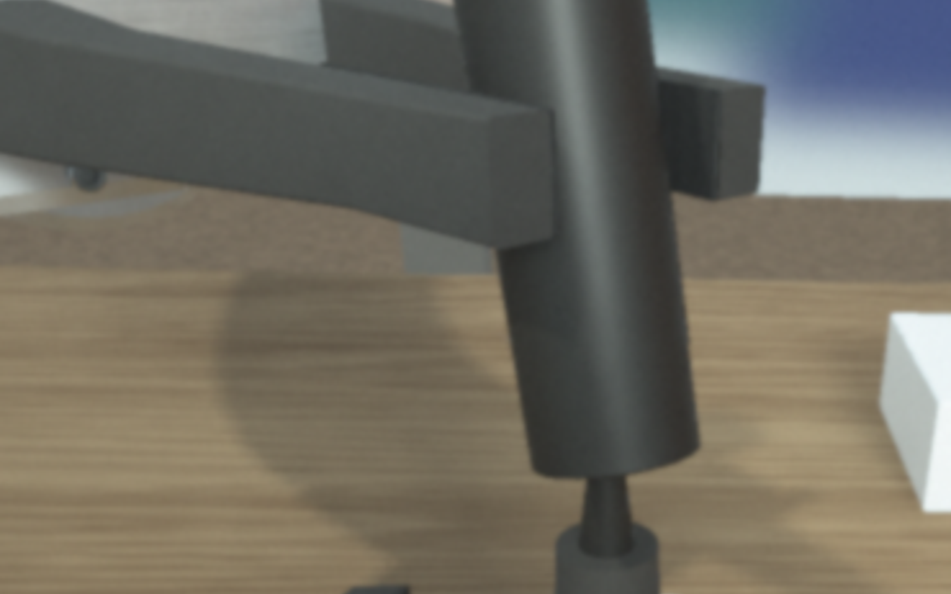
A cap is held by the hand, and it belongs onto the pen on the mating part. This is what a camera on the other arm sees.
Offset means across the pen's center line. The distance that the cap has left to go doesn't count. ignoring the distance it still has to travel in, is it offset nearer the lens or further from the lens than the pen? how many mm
nearer the lens, 10 mm
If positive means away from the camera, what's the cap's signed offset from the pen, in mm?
-10 mm
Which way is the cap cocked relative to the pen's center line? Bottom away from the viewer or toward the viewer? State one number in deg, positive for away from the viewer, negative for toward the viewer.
-14
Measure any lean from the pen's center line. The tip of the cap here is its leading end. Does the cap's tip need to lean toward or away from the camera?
It needs to lean away from the camera.
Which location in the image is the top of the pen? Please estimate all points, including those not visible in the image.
(605, 460)
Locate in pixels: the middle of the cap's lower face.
(616, 457)
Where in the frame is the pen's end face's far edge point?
(605, 452)
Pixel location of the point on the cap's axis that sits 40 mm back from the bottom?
(555, 37)
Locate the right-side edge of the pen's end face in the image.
(624, 459)
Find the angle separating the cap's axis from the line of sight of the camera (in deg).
78 degrees
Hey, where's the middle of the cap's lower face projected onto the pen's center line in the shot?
(605, 418)
